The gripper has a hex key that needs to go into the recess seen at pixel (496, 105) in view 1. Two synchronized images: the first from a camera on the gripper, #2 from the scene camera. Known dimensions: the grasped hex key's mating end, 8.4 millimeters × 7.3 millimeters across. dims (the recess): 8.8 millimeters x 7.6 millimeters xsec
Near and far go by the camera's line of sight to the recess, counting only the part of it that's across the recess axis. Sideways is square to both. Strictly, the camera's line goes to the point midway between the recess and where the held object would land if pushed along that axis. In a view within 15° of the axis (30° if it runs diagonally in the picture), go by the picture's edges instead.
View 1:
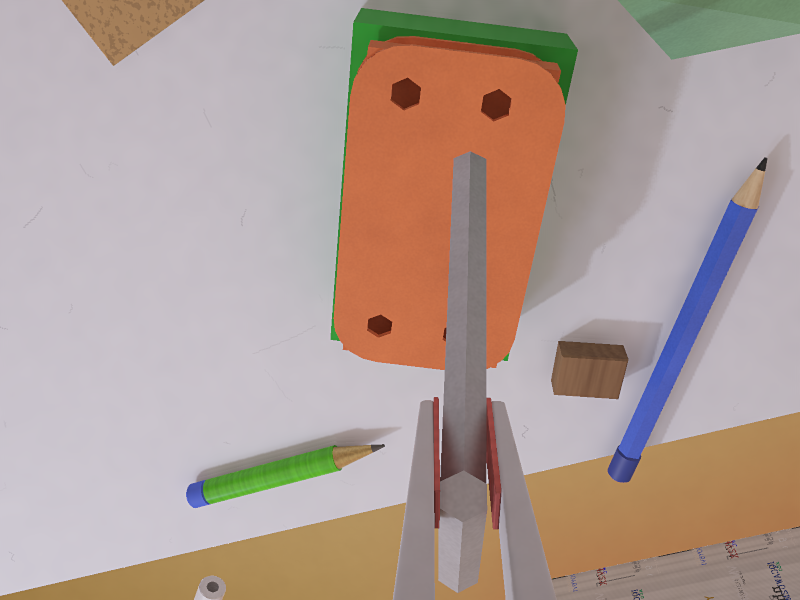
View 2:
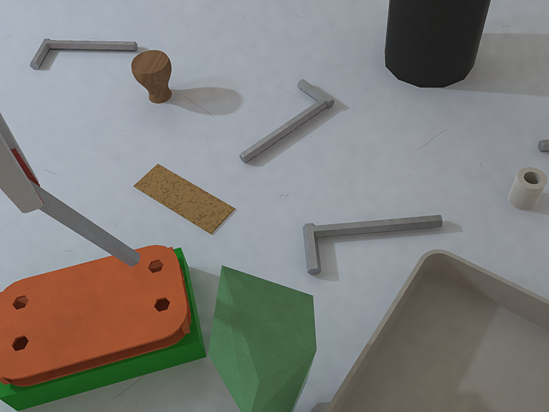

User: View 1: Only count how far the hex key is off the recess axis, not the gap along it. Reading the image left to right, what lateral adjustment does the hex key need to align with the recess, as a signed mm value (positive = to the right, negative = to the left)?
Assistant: +8.3 mm
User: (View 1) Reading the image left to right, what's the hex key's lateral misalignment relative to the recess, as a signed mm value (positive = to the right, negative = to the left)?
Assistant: -8.3 mm
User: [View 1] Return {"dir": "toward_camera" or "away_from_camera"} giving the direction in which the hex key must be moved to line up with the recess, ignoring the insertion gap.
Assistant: {"dir": "toward_camera"}
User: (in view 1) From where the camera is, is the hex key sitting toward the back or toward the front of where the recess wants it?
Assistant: back
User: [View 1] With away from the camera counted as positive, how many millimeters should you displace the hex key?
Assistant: -1.8 mm
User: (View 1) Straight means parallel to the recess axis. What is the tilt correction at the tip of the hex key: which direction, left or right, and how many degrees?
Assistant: Left, 5°
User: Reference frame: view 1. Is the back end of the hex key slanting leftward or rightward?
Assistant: It slants leftward.
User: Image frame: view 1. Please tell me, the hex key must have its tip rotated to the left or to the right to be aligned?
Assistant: To the left.
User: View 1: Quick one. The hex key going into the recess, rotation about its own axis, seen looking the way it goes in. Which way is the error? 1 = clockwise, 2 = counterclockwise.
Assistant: 2
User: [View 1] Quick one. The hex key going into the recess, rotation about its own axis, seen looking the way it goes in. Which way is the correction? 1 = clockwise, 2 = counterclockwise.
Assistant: 1
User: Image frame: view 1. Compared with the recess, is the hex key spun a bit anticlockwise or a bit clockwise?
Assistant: anticlockwise
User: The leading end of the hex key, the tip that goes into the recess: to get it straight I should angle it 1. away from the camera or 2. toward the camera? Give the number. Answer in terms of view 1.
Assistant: 1
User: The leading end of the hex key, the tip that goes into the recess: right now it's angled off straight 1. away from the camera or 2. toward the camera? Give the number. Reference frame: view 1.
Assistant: 2
